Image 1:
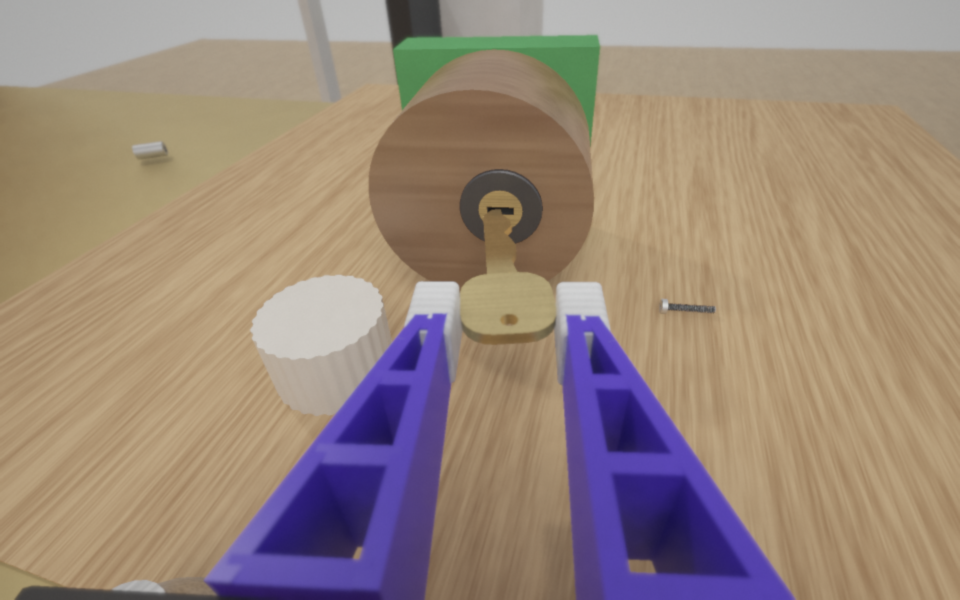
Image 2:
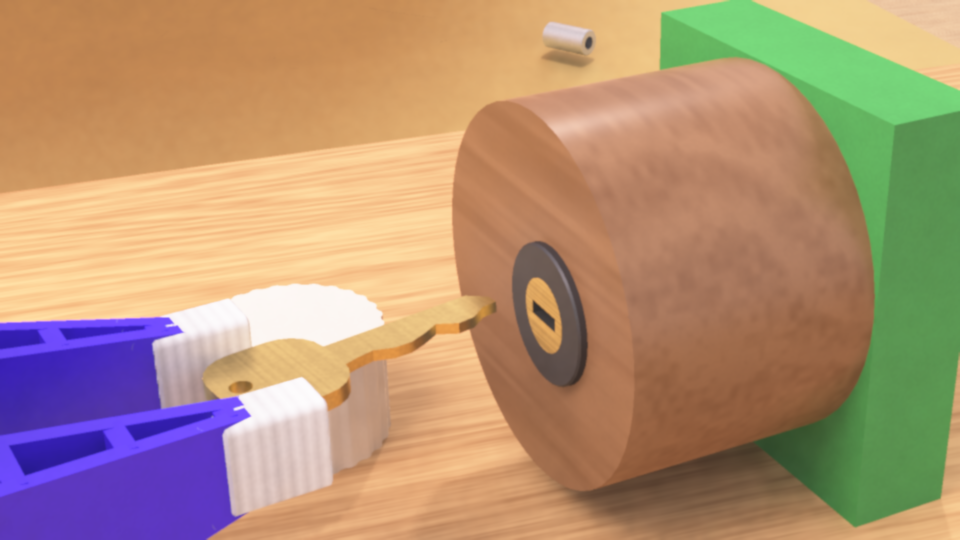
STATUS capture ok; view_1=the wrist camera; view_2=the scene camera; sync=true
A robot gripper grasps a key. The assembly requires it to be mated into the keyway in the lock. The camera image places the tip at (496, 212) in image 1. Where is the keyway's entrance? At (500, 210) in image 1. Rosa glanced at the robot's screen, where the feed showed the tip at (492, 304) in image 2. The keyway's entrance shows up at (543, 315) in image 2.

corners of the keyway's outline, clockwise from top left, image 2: (532, 298), (555, 319), (555, 332), (532, 312)
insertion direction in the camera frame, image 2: [0.90, -0.21, 0.37]
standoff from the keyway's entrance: 10.4 mm
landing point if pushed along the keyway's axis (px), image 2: (543, 291)
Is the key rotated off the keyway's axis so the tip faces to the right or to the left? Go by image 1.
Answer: left
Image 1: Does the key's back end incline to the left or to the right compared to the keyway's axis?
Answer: right
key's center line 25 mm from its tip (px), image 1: (502, 260)
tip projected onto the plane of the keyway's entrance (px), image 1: (500, 196)
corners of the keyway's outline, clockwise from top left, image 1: (486, 206), (514, 207), (514, 215), (486, 214)
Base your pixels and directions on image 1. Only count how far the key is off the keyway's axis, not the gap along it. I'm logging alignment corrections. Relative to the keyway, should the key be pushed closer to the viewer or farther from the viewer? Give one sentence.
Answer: It should be pushed farther from the viewer.
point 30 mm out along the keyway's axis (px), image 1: (488, 263)
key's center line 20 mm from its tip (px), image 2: (397, 338)
